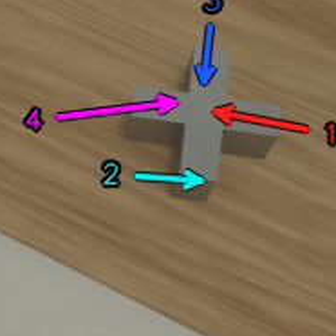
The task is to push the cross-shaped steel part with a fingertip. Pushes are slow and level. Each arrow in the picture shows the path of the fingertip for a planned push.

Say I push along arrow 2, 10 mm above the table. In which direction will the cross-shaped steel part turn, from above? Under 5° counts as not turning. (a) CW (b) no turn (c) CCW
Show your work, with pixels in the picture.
The push goes from (136, 176) to (200, 180).
In the picture, it goes mostly right.
The center of mass is at (200, 123).
The push's line passes below the center of mass.
Pushing right, below the center of mass, turns it counterclockwise.
Answer: c
